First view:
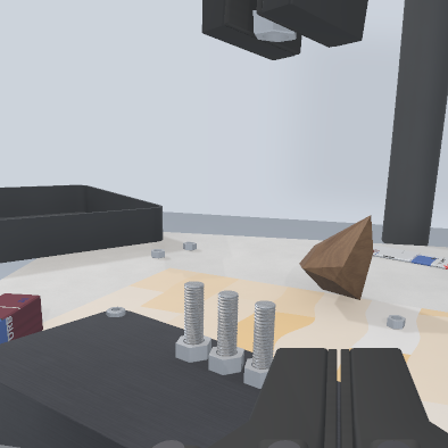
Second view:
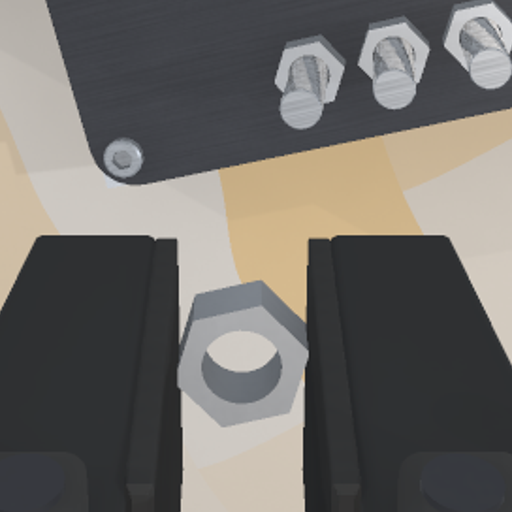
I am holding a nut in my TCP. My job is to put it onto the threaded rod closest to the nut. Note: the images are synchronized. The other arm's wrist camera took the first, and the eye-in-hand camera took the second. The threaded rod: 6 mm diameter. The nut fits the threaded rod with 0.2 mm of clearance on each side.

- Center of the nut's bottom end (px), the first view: (275, 36)
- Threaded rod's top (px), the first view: (265, 303)
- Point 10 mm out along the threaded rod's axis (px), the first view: (266, 269)
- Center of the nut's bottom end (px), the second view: (241, 337)
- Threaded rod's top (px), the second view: (300, 109)
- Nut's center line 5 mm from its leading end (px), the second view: (241, 366)
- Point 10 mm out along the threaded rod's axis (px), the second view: (295, 131)
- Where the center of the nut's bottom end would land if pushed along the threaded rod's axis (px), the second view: (300, 105)
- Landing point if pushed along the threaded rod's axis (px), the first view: (263, 304)
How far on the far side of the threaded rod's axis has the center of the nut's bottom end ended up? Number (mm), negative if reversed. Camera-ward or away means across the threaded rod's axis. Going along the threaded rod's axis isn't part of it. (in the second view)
-1
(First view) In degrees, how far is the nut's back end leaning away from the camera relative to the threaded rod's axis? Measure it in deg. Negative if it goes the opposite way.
5
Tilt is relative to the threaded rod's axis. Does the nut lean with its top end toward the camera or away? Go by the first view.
away
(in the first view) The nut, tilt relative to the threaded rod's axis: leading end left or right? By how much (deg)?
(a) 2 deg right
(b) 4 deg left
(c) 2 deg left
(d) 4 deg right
d
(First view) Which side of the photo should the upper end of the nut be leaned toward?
The right.
